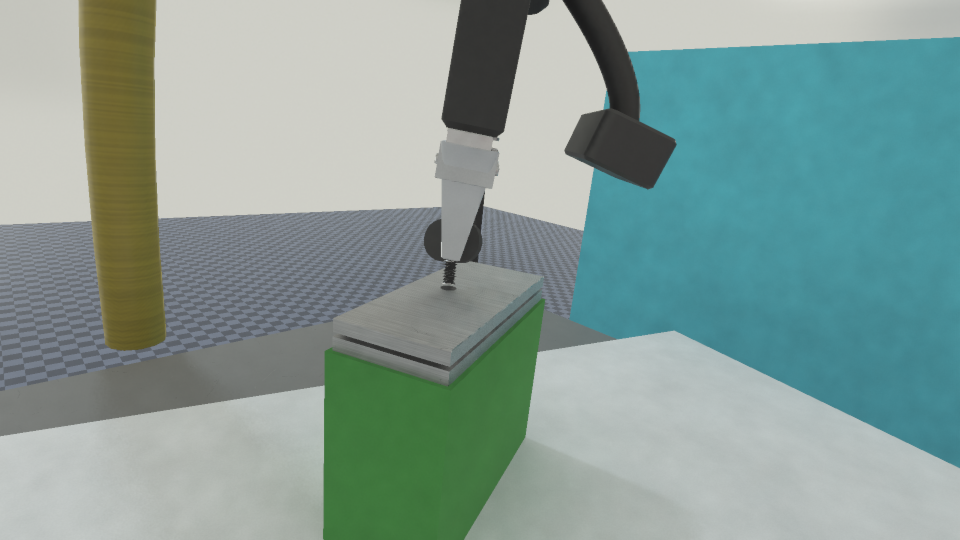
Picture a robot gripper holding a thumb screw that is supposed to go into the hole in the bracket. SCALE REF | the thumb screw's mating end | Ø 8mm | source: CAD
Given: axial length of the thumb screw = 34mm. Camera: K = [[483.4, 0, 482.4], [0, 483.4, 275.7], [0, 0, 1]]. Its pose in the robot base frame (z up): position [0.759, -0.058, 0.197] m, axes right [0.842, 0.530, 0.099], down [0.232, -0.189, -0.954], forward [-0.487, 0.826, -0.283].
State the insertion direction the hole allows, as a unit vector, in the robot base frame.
[0.00, 0.00, -1.00]

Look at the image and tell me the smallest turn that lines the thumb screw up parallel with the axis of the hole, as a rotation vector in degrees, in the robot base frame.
[14, 9, 0]

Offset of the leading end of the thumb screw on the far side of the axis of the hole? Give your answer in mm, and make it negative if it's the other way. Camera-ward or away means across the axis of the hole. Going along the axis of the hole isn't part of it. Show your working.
Tip at (448, 284), hole at (448, 288)
Gap along the axis ≈ 2.7 mm
Pushed straight in, it lands at (448, 288)
Its miss has a component of 0.9 px closer to the camera
Scale that way ≈ 0.59 px/mm
Offset = 0.9 / 0.59 = 1.5 mm
Answer: -1.5

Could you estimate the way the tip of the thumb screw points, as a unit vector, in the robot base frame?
[0.15, -0.24, -0.96]

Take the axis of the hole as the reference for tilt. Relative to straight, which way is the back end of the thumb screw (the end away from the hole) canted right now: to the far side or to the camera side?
Far side

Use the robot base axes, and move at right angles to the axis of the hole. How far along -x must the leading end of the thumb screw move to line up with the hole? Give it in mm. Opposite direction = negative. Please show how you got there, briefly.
Move right ≈ 0.1 mm, along [0.82, 0.57, 0.00]
Move farther from the camera ≈ 1.6 mm, along [-0.57, 0.82, 0.00]
x: 0.1 × 0.82 + 1.6 × -0.57 = -0.8 mm
Answer: 0.8

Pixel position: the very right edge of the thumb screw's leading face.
(455, 284)

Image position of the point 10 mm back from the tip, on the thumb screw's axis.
(450, 265)

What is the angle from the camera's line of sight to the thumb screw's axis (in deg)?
88

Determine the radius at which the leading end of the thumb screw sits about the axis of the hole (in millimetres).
1.6
